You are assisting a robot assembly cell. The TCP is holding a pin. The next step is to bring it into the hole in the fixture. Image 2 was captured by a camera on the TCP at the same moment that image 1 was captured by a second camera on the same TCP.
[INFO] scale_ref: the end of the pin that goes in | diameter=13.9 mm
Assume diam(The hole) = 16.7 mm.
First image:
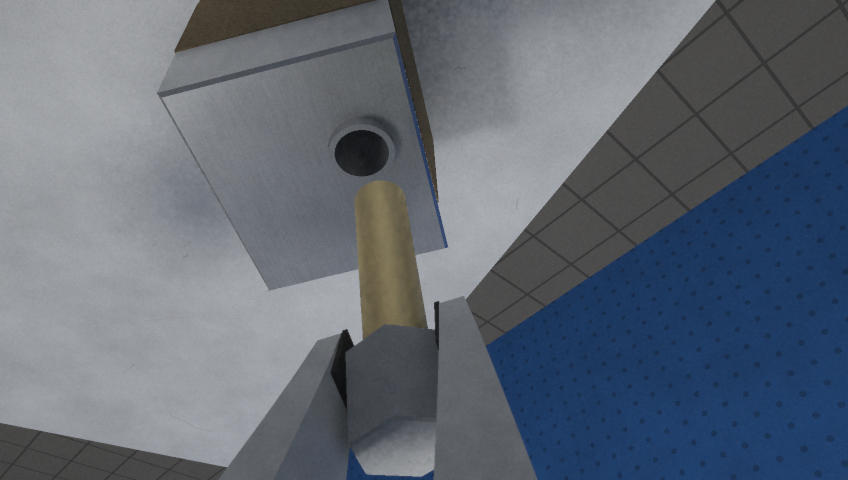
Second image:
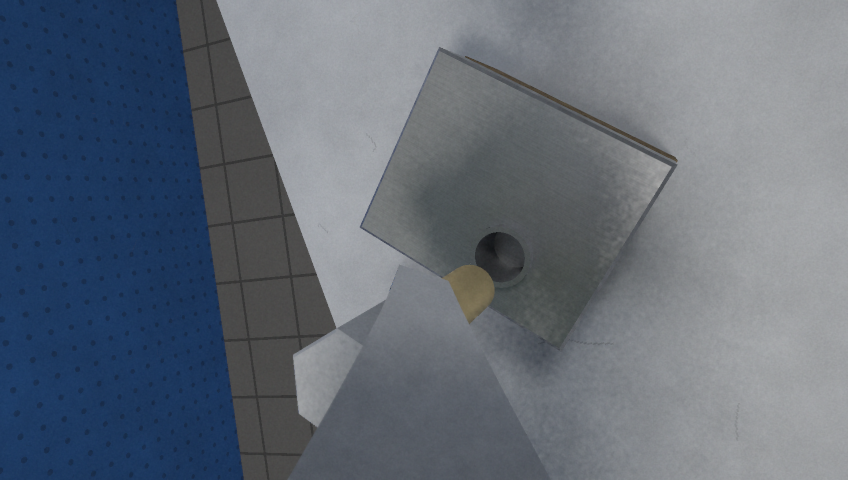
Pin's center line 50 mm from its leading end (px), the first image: x=397, y=346
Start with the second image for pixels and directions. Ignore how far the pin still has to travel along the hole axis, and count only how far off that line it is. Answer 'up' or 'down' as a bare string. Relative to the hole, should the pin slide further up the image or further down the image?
up
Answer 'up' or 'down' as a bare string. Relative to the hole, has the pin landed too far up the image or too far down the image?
down
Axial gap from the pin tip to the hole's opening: 27.2 mm
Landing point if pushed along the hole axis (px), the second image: x=495, y=268
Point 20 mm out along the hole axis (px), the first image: x=365, y=192
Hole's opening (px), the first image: x=361, y=153
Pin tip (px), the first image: x=380, y=201
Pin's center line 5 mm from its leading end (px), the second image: x=465, y=292
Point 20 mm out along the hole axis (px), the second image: x=482, y=270
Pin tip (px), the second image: x=470, y=288
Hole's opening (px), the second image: x=499, y=257
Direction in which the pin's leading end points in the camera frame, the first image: [-0.13, -0.65, 0.75]
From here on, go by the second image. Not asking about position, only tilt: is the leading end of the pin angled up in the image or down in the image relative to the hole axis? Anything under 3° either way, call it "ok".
ok
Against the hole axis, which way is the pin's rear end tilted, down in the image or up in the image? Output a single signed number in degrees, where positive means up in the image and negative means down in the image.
0
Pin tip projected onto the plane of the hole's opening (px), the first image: x=373, y=148
